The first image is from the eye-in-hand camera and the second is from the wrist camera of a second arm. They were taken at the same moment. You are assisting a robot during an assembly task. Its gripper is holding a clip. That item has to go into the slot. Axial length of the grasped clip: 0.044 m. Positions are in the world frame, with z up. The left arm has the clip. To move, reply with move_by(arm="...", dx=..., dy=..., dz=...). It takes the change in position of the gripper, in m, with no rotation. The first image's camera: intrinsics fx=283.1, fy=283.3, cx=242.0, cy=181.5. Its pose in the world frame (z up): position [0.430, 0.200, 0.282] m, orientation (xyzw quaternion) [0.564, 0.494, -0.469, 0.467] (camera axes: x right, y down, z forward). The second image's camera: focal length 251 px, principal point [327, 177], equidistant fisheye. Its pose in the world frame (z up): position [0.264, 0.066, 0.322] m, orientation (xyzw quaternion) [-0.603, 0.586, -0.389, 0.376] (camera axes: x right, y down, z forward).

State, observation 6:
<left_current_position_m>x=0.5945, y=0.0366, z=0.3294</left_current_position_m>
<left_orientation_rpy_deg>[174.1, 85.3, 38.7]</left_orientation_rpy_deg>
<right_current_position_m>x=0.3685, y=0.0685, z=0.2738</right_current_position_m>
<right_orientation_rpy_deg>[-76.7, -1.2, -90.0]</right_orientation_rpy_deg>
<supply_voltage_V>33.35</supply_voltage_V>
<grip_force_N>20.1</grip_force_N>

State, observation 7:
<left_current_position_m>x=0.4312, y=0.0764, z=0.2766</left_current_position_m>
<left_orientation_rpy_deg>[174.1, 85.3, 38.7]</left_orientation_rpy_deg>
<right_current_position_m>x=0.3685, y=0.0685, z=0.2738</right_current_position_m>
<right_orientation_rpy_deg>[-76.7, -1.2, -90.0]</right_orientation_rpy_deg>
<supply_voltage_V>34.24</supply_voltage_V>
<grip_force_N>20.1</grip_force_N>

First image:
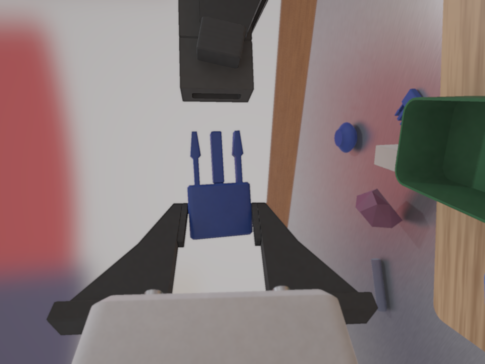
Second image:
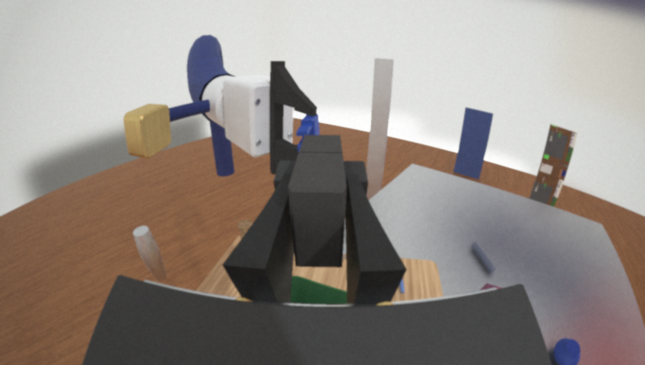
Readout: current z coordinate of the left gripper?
0.2766 m

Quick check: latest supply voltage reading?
34.24 V
